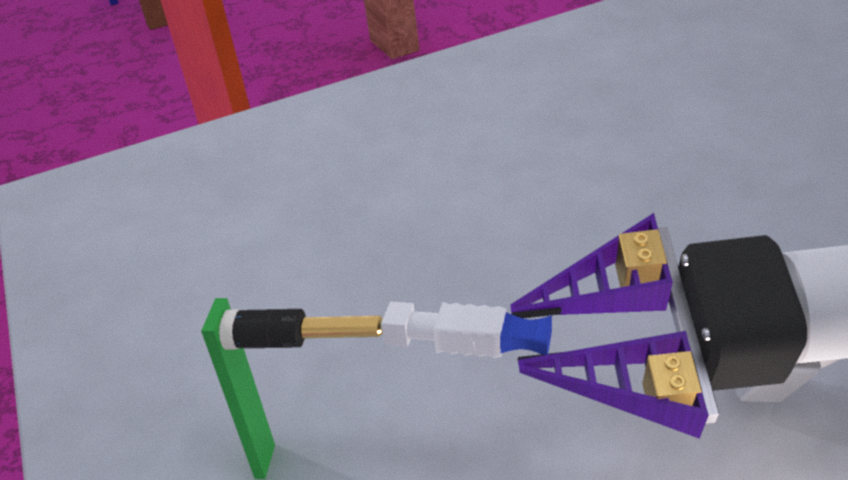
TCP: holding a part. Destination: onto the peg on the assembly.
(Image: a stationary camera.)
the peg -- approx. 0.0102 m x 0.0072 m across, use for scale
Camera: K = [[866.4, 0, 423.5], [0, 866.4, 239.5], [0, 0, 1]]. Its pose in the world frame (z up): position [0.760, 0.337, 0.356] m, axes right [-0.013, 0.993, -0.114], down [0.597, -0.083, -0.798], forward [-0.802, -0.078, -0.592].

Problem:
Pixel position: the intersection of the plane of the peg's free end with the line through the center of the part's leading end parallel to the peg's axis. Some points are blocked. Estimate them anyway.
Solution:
(381, 323)

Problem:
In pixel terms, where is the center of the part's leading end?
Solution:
(387, 322)

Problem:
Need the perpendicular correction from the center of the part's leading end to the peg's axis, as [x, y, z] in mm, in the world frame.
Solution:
[-0.3, 0.0, -2.2]

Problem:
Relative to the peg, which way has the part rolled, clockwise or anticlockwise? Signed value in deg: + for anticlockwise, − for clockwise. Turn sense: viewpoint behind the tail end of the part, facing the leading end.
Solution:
-2

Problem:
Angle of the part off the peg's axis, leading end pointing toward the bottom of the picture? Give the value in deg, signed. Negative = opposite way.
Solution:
-6

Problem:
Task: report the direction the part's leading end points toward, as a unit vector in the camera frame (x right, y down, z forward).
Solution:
[-0.97, -0.06, 0.24]

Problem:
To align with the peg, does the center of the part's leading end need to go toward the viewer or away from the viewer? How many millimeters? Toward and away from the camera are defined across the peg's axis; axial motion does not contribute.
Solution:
Hard to tell from this view: probably between 7 mm toward and 3 mm away. A closer look or another angle would help.

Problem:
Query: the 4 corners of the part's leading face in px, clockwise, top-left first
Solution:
(390, 300), (393, 322), (384, 345), (380, 323)

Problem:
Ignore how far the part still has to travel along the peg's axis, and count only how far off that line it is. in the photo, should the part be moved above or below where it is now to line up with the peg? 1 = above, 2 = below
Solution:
2

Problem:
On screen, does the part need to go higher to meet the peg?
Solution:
No

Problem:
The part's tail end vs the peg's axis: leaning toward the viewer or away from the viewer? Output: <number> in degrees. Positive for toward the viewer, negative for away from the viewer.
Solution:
5

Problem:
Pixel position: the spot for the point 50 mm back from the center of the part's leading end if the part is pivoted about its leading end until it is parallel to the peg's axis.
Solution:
(503, 320)

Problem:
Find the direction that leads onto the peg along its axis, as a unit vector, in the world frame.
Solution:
[-0.08, -1.00, 0.00]

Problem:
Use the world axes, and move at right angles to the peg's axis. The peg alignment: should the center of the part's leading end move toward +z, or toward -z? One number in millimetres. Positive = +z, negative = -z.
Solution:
-2

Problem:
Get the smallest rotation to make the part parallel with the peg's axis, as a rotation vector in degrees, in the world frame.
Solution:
[1, 0, 8]

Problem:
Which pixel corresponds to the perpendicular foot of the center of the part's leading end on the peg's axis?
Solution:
(388, 326)

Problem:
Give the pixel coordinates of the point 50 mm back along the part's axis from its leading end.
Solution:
(502, 332)

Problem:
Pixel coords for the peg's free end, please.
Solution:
(382, 326)

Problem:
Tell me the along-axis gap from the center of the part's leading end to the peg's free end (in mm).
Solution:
3 mm

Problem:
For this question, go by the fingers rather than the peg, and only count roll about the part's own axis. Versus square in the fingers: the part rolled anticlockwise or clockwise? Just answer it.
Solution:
clockwise

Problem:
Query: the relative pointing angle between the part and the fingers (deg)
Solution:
15°
